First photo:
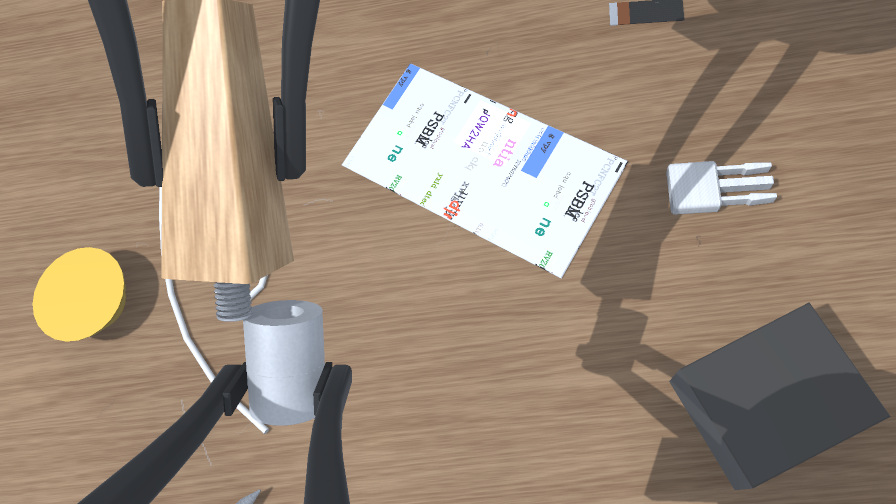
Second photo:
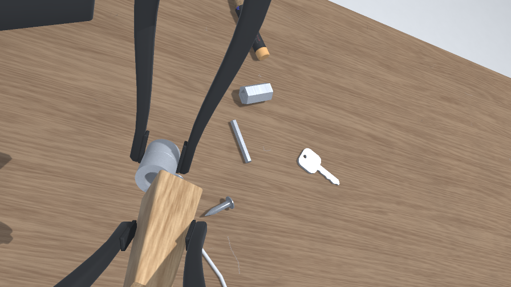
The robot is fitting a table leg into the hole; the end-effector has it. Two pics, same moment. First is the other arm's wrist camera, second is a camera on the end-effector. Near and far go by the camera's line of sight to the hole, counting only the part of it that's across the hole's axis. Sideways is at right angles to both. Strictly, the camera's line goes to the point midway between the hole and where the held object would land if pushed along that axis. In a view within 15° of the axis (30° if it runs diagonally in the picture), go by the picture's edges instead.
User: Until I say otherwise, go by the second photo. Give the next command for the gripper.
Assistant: Move the table leg 10.0 mm left and 3.9 mm away from the camera. Then push it straight in.
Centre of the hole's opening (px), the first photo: x=283, y=312
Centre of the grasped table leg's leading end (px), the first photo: x=234, y=316
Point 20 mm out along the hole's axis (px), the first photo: x=278, y=227
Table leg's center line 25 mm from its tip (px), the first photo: x=225, y=206
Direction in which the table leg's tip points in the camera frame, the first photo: [0.01, 0.97, 0.23]
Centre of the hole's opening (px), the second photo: x=153, y=180
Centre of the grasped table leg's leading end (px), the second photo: x=175, y=180
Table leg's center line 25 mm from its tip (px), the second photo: x=166, y=215
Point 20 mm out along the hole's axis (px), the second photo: x=144, y=207
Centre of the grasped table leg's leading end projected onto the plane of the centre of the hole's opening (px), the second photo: x=176, y=179
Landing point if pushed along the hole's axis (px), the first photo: x=234, y=317
